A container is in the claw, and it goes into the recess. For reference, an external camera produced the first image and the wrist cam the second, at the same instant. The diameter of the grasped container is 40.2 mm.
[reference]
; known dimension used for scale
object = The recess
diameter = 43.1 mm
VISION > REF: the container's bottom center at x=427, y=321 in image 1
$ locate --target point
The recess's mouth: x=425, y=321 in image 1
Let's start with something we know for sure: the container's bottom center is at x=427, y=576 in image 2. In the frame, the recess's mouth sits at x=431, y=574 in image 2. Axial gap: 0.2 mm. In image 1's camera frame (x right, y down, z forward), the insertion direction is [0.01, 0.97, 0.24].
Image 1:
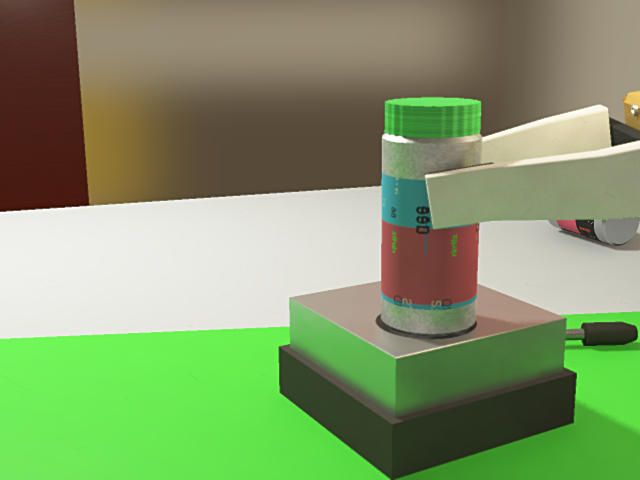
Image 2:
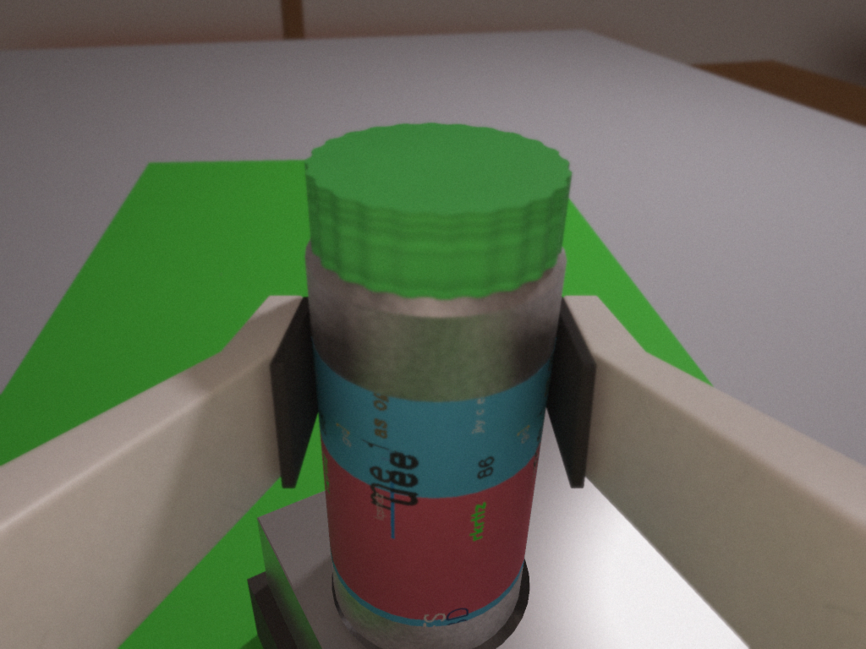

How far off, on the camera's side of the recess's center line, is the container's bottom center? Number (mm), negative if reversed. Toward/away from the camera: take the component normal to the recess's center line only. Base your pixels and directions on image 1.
0.8
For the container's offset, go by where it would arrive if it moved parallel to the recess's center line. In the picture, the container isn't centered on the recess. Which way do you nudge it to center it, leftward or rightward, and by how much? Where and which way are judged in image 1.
Leftward, 0.8 mm
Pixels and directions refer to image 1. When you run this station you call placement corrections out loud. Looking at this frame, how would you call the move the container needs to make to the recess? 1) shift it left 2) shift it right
1
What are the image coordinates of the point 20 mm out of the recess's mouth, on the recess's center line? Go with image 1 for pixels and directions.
x=426, y=276
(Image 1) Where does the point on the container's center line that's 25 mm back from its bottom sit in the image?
x=429, y=265
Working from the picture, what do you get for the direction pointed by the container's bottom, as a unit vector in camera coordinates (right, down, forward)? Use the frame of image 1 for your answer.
[0.01, 0.97, 0.25]
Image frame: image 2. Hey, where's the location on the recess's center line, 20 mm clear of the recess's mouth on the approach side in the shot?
x=433, y=510
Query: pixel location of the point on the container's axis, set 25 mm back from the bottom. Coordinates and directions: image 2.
x=429, y=494
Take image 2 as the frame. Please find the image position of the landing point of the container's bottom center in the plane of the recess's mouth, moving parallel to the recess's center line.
x=427, y=576
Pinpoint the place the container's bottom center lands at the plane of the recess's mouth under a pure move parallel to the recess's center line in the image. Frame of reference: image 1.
x=427, y=322
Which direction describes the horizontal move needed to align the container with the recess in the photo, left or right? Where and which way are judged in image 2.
Right
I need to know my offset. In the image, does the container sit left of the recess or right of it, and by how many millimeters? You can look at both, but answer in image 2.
Left of it, 0.8 mm
